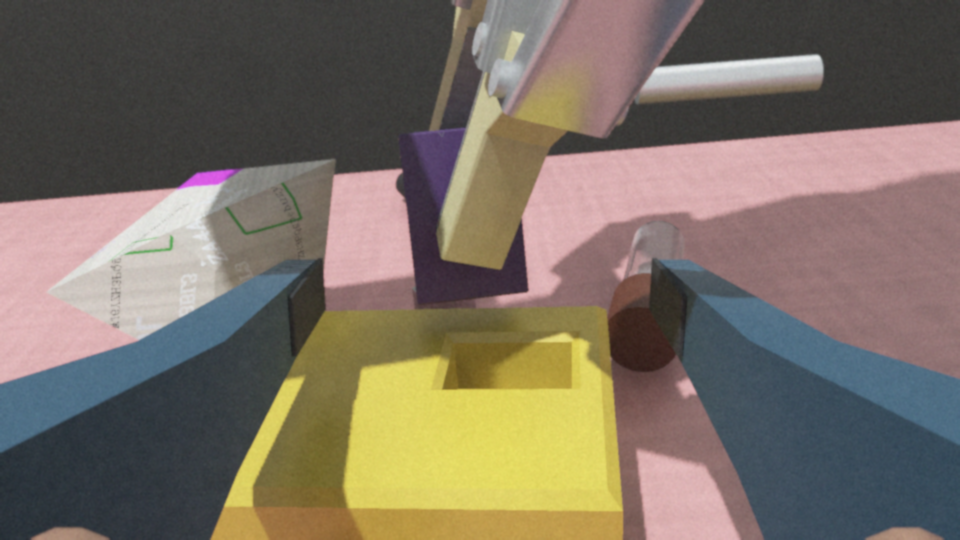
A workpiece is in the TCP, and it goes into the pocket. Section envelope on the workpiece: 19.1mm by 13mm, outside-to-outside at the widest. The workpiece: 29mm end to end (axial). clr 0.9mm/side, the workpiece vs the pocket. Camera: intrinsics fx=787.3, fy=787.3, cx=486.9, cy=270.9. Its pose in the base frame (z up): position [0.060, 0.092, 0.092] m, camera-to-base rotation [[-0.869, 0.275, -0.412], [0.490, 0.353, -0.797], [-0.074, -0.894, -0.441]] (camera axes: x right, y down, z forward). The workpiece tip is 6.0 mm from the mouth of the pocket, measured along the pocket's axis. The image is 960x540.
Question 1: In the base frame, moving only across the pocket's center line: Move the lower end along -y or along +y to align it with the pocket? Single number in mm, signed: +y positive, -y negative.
14.2
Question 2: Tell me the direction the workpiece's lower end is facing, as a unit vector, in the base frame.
[0.13, 0.28, -0.95]
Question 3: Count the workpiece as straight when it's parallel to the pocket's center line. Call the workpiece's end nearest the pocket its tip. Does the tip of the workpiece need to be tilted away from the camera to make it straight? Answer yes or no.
yes
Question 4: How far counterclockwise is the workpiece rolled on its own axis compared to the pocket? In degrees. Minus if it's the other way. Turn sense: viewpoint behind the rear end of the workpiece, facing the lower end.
13.4
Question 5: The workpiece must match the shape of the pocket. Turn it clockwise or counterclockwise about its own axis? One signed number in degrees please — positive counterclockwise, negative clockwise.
-13.4
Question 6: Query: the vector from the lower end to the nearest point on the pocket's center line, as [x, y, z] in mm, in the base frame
[1.0, 14.2, 0.0]
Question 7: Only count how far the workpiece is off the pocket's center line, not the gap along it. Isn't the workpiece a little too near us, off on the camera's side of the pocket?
No
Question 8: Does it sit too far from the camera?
Yes.
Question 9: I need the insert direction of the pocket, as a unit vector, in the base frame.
[0.00, 0.00, -1.00]
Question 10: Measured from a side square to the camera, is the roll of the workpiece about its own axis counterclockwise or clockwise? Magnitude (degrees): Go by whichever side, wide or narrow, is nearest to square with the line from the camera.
Counterclockwise, 4.1°
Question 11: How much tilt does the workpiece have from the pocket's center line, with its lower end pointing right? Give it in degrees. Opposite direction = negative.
0.9
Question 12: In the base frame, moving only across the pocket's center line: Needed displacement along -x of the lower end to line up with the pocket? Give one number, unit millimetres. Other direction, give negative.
-1.0
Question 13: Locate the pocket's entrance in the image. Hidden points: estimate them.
(508, 358)
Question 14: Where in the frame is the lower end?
(470, 293)
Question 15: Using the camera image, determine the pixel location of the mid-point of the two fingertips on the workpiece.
(458, 206)
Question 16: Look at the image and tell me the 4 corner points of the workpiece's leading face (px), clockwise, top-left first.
(416, 293), (517, 281), (529, 292), (417, 305)
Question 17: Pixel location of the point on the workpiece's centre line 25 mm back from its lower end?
(455, 151)
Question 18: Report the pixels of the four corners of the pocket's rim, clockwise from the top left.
(452, 336), (571, 334), (571, 384), (440, 384)
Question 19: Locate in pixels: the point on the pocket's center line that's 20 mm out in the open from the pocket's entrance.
(500, 249)
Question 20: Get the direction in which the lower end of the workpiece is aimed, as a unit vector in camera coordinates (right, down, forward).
[0.10, 0.98, 0.14]
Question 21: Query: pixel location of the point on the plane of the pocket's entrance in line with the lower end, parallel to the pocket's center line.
(473, 322)
